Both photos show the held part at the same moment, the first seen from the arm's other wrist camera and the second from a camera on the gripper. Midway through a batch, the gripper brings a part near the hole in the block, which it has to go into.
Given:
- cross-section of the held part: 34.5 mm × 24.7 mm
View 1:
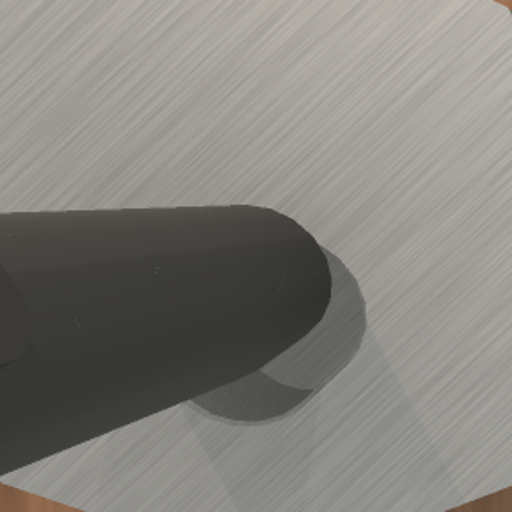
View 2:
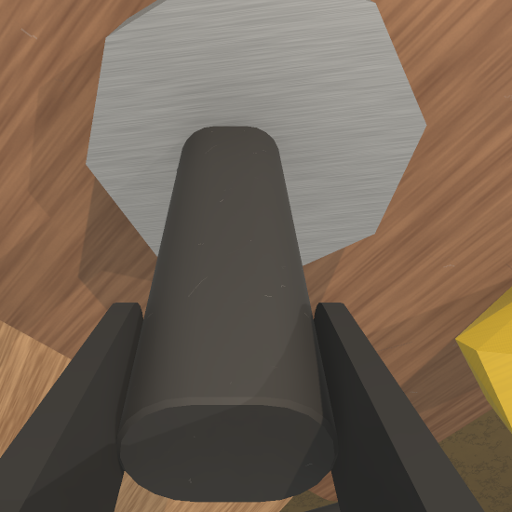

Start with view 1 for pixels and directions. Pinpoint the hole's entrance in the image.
(261, 331)
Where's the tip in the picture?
(231, 295)
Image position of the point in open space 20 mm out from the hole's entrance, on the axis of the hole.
(204, 349)
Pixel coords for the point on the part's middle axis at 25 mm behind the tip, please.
(152, 312)
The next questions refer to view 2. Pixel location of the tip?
(230, 158)
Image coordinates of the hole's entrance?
(227, 175)
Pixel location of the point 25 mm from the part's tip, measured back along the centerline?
(230, 192)
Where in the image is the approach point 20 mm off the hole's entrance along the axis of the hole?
(227, 202)
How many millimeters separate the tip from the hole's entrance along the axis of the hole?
1 mm
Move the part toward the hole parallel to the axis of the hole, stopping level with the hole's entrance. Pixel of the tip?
(230, 156)
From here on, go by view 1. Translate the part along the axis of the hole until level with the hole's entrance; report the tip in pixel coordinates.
(235, 294)
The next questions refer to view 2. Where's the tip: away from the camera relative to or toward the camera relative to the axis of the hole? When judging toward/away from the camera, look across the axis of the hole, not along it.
toward
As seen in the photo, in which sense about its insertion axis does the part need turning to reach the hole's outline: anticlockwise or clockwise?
anticlockwise
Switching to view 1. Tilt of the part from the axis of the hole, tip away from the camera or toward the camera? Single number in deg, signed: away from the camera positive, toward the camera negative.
0.0
